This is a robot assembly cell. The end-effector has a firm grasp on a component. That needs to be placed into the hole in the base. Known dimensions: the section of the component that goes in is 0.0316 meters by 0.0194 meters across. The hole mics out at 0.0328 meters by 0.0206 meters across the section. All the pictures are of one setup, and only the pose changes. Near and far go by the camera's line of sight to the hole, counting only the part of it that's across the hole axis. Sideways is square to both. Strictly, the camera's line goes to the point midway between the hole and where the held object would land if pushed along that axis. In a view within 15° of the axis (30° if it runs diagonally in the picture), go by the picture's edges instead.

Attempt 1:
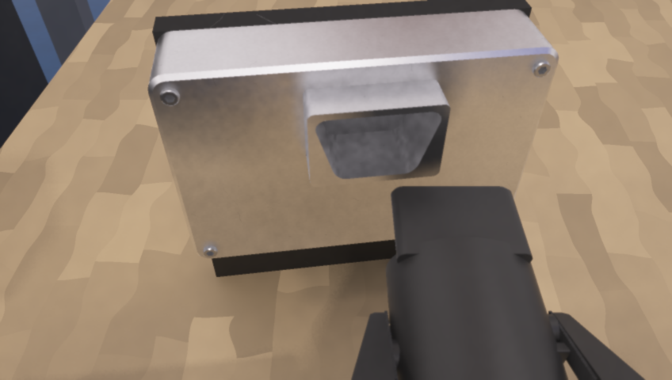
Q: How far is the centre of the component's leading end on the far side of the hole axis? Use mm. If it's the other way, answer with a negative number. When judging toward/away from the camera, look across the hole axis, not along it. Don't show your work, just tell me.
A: 20

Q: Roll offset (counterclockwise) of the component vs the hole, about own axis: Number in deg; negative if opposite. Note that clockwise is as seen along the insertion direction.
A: 0

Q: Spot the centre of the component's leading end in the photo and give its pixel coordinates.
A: (446, 210)

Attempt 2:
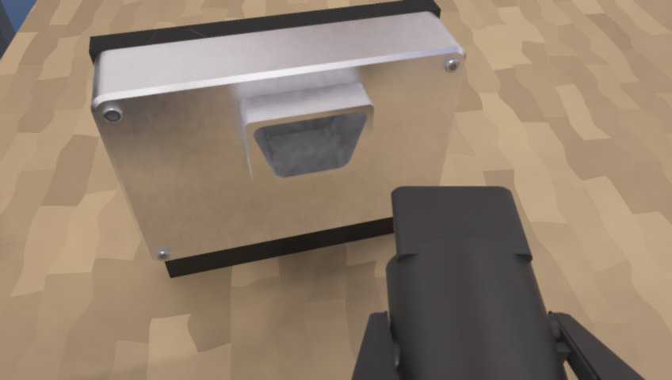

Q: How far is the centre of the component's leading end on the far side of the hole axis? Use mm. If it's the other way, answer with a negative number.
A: 15

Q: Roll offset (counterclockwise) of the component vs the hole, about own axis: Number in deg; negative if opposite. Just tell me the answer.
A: 1

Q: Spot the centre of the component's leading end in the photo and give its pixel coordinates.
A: (446, 210)

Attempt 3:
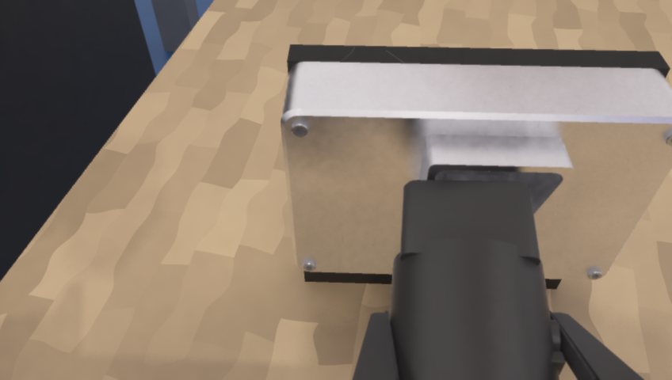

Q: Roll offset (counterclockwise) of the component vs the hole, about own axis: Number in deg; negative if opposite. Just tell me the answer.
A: 6

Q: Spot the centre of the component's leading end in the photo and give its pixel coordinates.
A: (463, 203)

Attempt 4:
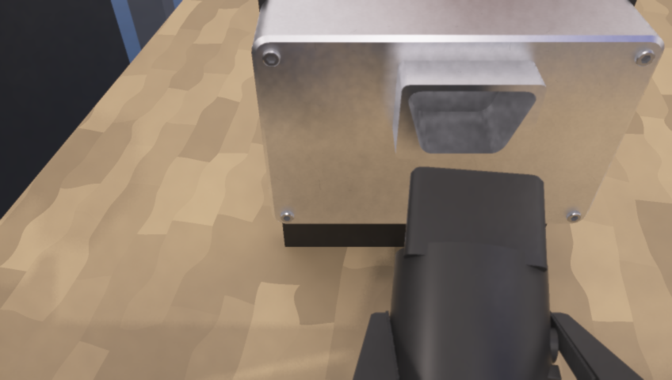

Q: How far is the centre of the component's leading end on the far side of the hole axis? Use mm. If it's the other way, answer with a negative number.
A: 7

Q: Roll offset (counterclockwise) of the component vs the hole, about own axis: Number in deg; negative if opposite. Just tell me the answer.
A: 3

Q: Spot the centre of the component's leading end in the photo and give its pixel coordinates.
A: (471, 188)

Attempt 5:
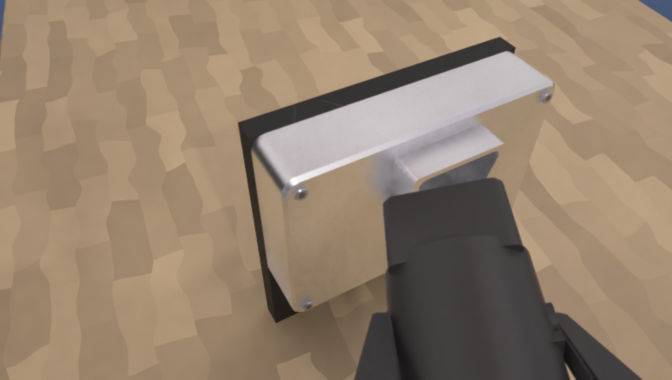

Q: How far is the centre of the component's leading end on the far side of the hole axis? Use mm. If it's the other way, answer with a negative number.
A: -30

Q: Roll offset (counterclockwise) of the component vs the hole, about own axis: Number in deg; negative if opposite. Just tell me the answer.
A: 15

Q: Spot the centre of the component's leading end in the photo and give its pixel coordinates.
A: (444, 210)

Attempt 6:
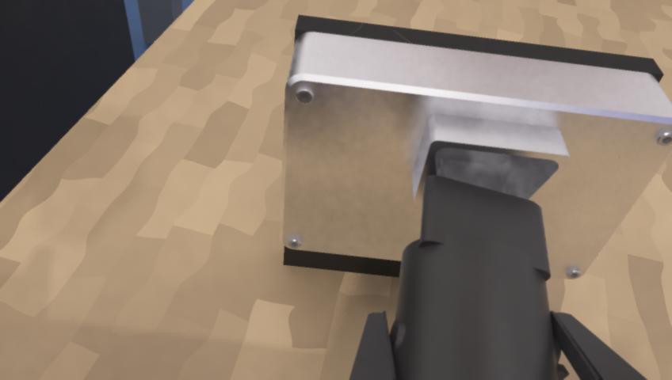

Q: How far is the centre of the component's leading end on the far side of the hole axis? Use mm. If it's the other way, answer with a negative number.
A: 4

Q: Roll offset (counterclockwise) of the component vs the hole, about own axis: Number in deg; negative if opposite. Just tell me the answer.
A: -6

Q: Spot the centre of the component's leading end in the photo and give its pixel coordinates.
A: (471, 210)

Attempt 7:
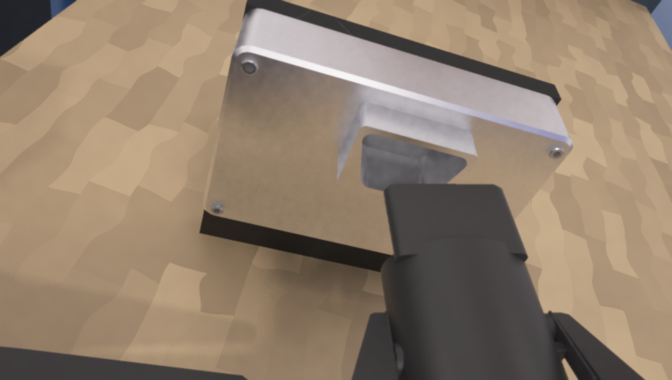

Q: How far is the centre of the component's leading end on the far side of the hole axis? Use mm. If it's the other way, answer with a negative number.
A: -3

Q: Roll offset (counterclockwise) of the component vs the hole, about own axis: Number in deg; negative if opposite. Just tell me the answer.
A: 14

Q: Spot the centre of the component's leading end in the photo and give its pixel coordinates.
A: (436, 207)

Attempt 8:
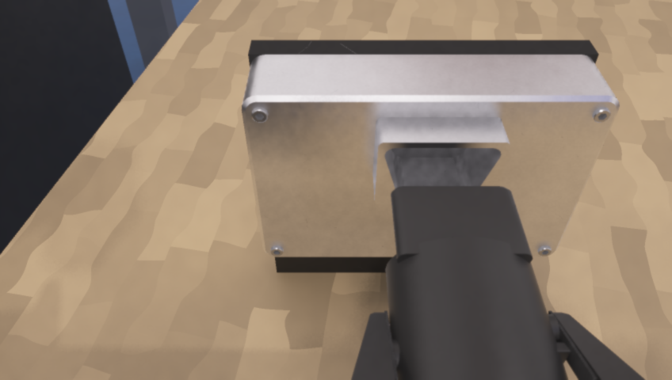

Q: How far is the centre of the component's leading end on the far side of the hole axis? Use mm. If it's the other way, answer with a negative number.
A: 0

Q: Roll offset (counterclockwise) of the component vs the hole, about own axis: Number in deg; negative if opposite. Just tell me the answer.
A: 0

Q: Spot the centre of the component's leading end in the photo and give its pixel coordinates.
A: (446, 210)
